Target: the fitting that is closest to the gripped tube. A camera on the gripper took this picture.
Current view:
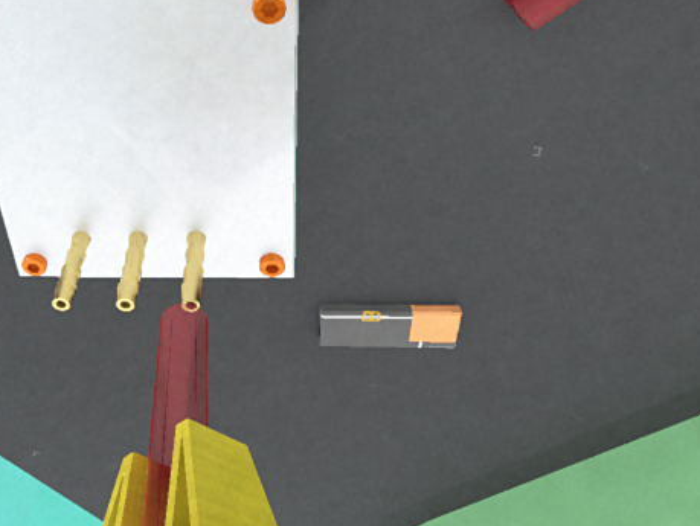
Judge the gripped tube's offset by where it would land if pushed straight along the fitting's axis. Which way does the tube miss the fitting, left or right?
left
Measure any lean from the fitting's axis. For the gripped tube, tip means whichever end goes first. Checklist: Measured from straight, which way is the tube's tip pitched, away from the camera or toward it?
The tip is pitched 7.4° away from the camera.
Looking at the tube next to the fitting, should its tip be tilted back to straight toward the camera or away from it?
Its tip should be tilted back toward the camera.
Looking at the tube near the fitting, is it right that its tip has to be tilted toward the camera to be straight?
Yes
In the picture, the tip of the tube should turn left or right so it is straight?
right
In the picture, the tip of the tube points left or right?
left
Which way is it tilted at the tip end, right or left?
left
